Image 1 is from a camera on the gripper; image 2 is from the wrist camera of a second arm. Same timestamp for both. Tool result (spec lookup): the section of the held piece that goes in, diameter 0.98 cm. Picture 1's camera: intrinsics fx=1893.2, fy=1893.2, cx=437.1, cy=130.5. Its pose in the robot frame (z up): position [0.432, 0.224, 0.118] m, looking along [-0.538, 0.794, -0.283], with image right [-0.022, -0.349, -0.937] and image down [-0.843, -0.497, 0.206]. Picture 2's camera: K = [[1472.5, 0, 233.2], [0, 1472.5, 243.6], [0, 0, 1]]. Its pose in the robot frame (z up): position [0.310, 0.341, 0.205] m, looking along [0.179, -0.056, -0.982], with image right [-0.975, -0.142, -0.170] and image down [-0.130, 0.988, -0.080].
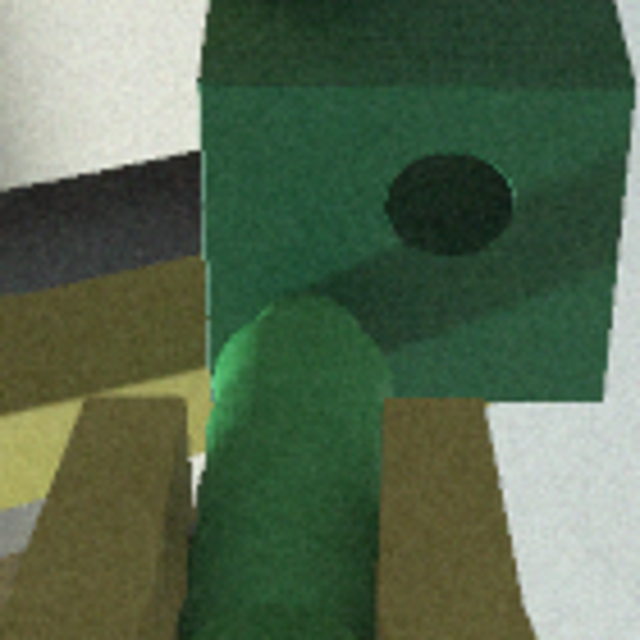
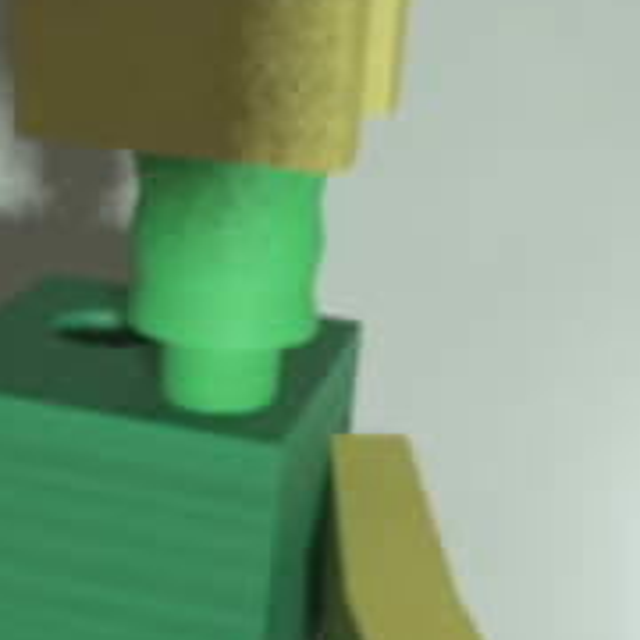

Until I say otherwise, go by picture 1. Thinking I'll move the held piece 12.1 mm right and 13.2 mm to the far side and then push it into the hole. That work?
Not yet. That move goes the wrong way. Move the held piece 12.1 mm right and 13.2 mm to the near side. Then slide it straight in.
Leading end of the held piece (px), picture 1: (306, 339)
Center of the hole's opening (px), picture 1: (450, 206)
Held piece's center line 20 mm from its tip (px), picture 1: (292, 502)
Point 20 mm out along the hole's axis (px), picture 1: (462, 364)
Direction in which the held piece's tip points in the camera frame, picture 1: [0.00, -0.53, 0.85]
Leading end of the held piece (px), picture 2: (216, 390)
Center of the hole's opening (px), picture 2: (108, 328)
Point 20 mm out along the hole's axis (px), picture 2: (122, 111)
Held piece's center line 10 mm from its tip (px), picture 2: (224, 273)
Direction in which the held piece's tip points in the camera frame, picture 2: [-0.06, 0.96, 0.28]
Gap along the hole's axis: 0.3 mm
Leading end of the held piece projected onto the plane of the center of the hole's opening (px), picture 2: (216, 394)
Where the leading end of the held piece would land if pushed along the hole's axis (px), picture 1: (306, 336)
